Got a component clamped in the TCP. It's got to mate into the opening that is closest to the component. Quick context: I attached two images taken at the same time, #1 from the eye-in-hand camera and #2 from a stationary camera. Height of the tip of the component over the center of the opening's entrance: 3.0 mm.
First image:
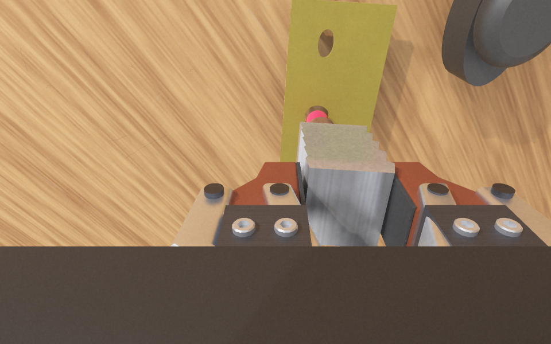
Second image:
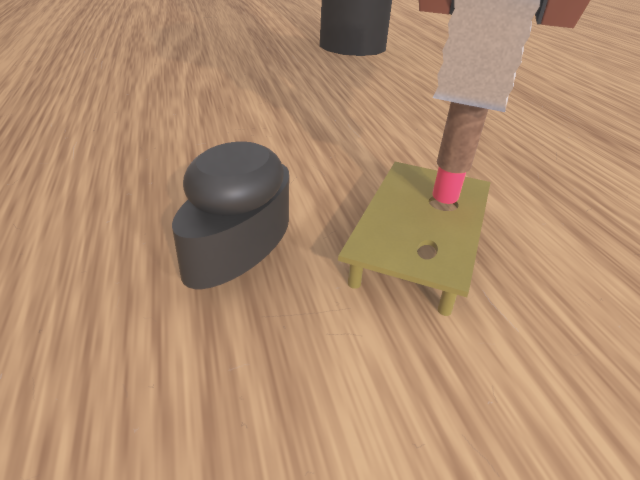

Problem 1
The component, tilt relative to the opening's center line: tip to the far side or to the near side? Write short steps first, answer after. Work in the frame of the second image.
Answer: If it were straight, the component would be seen about 61° from end-on
It's seen about 56° from end-on
Its rear end leans 61 - 56 = 5° to the near side, so its tip points to the far side
Final answer: Far side
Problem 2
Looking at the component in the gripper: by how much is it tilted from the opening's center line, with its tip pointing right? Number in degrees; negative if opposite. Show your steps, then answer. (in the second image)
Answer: Tip at (445, 196)
50 mm back along its center line: (476, 78)
If it were straight, that would be at (474, 74)
The difference has a component of 3.1 px right
At about 2.97 px/mm, that's 3.1 / 2.97 = 1.0 mm
Its rear end leans asin(1.0 / 50) = 1° that way, so its tip points left
Final answer: -1
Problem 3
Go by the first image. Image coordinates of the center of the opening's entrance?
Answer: (316, 117)
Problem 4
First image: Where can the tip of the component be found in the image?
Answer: (317, 120)
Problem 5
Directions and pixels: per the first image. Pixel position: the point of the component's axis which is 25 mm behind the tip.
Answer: (322, 138)
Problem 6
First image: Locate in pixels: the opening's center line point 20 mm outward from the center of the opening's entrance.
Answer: (321, 134)
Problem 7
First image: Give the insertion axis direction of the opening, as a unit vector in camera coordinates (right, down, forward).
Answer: [0.00, -0.52, 0.86]
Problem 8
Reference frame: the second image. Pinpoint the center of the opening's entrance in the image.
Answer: (443, 203)
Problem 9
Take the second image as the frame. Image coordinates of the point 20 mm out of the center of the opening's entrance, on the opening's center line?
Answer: (453, 159)
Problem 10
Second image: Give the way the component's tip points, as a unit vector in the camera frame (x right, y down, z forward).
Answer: [-0.04, 0.75, 0.66]
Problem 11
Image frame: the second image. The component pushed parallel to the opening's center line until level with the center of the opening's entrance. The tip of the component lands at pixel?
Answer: (443, 202)
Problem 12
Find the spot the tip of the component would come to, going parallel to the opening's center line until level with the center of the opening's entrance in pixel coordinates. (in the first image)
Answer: (316, 118)
